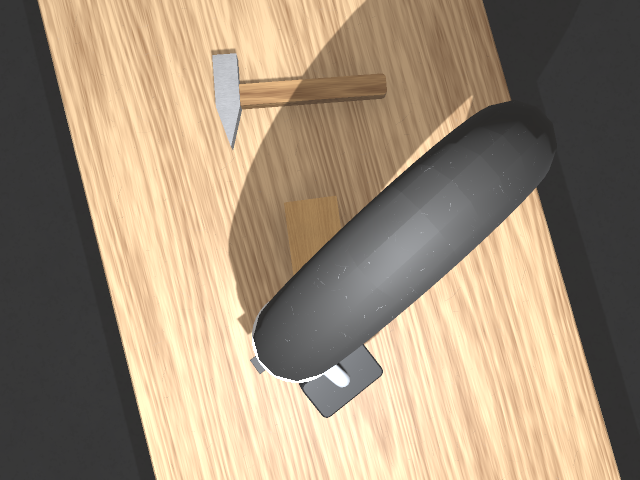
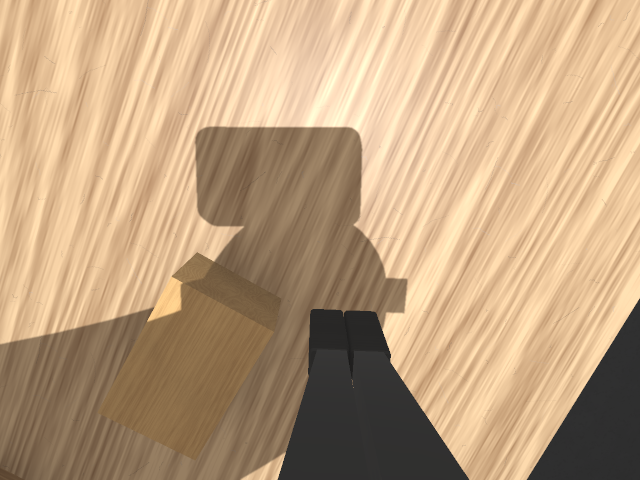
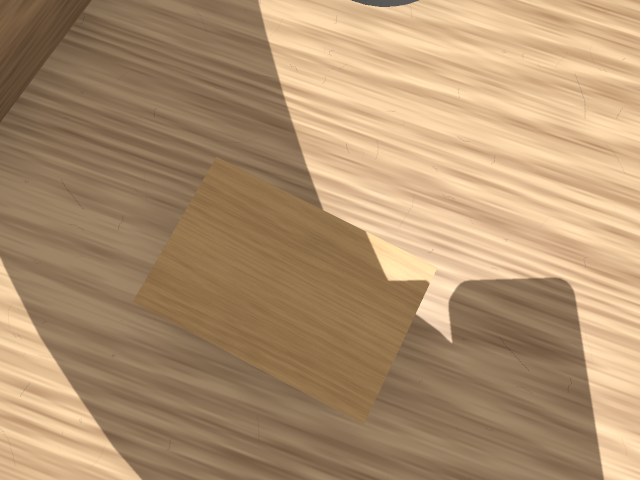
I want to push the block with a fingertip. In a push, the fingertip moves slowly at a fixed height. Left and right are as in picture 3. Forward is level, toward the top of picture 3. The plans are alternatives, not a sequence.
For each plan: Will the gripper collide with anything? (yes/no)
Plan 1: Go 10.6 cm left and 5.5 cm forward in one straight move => no
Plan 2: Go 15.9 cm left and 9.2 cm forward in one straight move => no
